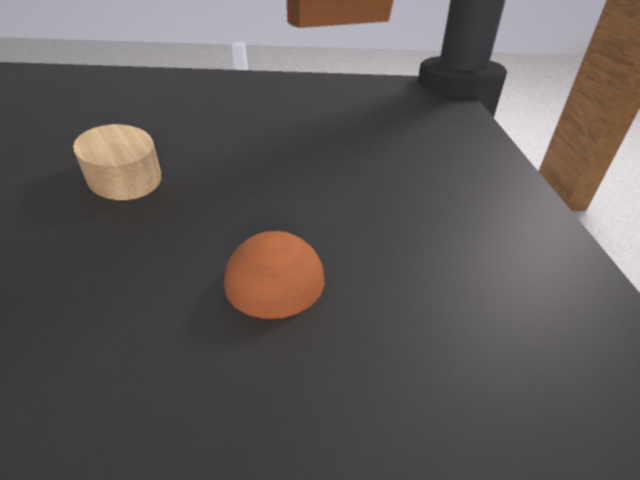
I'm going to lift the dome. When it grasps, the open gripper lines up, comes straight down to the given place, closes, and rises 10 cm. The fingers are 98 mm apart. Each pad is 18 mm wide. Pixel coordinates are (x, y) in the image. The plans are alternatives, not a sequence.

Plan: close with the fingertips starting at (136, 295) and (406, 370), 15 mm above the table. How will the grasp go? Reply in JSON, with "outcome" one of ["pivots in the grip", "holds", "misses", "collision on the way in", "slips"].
{"outcome": "misses"}

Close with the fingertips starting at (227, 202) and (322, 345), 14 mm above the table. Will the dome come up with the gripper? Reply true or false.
false
